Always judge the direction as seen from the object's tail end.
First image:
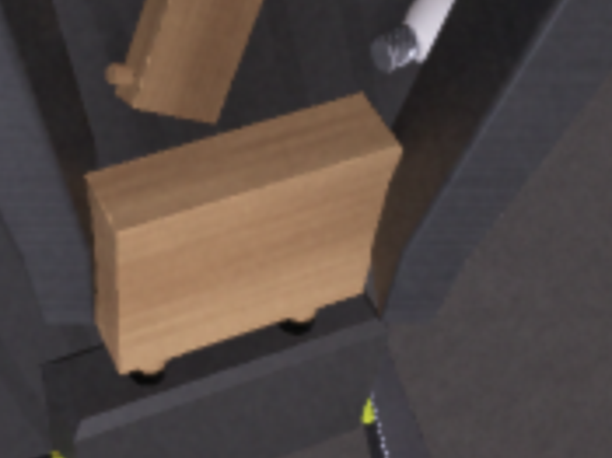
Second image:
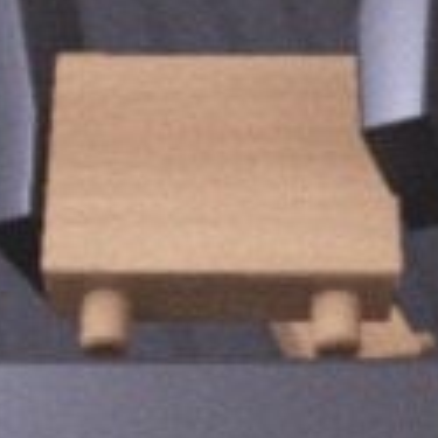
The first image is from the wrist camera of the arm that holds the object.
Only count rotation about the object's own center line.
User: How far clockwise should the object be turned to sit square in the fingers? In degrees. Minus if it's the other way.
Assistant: 22
